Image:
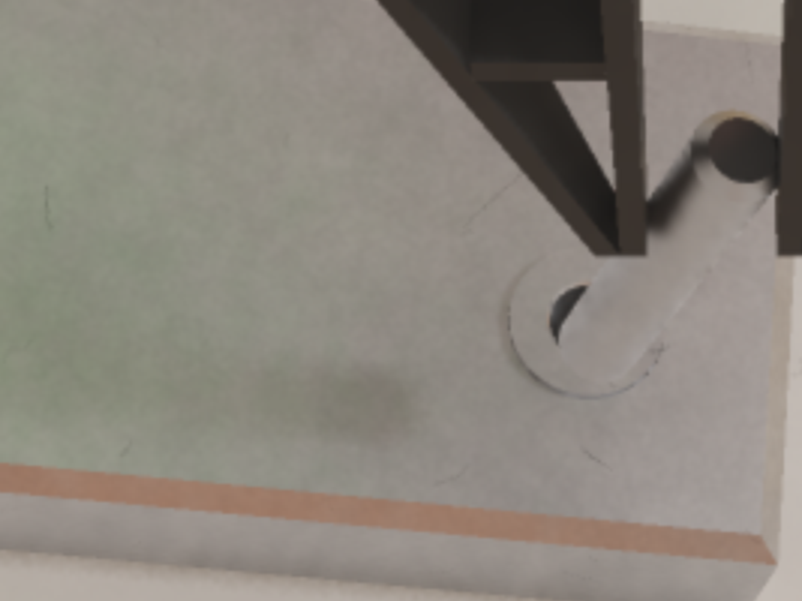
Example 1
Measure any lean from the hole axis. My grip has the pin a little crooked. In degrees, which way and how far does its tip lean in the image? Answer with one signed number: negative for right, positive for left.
9°
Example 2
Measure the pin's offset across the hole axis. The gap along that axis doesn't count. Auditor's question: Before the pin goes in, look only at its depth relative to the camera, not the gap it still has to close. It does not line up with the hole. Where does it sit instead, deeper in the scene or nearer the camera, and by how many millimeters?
Nearer the camera, 8.6 mm
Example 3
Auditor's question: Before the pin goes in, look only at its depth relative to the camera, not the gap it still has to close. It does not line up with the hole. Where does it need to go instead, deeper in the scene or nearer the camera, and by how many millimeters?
Deeper in the scene, 8.6 mm
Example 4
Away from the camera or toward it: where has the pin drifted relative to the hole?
Toward it
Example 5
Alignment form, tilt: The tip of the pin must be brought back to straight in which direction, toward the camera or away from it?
The tip must be brought back 2° away from the camera.
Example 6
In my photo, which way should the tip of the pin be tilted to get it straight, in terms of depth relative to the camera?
Away from the camera
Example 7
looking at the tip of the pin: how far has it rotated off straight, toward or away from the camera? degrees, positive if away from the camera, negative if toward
-2°
